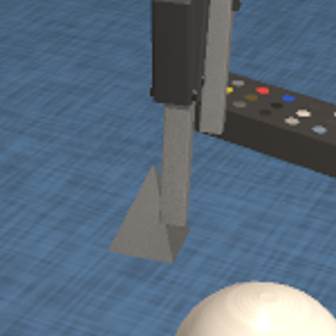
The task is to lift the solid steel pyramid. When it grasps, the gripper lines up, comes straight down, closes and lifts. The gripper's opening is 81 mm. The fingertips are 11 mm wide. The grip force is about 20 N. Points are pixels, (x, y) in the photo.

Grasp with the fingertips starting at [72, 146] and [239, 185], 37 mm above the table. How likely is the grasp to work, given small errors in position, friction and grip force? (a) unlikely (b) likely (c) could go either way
c
